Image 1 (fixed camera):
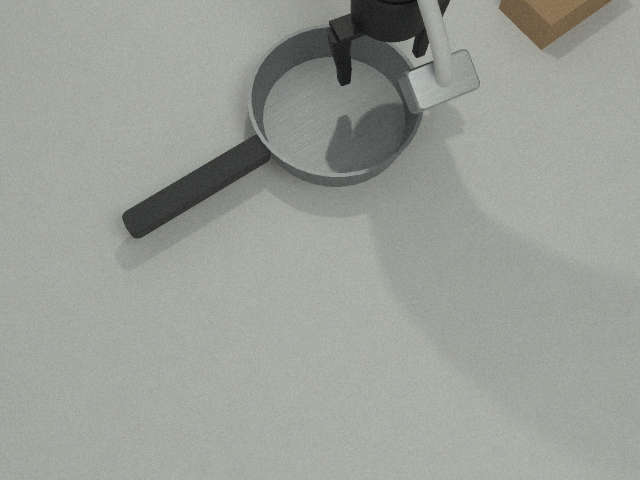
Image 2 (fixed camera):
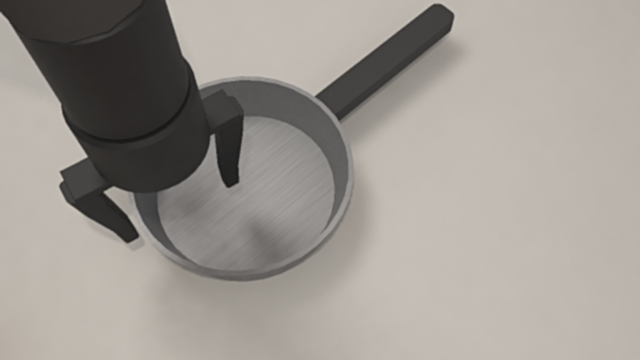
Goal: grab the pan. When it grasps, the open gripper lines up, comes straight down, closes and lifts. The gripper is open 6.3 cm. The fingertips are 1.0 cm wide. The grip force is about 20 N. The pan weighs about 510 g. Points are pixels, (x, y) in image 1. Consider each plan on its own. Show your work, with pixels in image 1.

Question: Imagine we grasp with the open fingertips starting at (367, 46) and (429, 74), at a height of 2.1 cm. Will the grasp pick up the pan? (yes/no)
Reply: Way in: a finger hits the pan at (359, 30).
Answer: no

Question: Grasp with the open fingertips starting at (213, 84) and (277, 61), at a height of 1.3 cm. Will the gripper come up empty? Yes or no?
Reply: Way in: a finger hits the pan at (286, 39).
Answer: Yes
